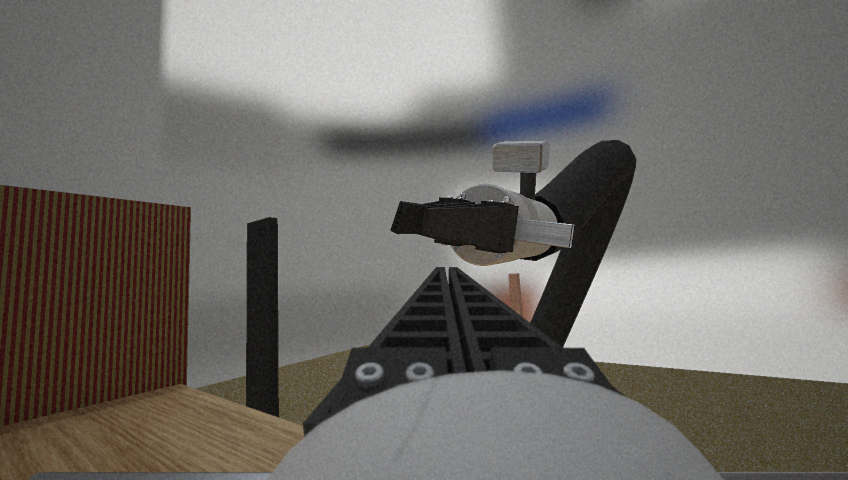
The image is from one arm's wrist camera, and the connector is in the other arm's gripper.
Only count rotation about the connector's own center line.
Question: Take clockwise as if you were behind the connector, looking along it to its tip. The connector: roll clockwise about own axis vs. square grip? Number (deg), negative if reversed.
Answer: -15

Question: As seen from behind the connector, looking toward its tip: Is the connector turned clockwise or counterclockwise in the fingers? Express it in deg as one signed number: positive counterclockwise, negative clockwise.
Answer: 15

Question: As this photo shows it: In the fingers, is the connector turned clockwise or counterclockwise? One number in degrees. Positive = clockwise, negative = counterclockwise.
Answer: 15

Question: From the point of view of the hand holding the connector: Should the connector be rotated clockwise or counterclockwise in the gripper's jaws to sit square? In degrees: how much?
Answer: 15° clockwise
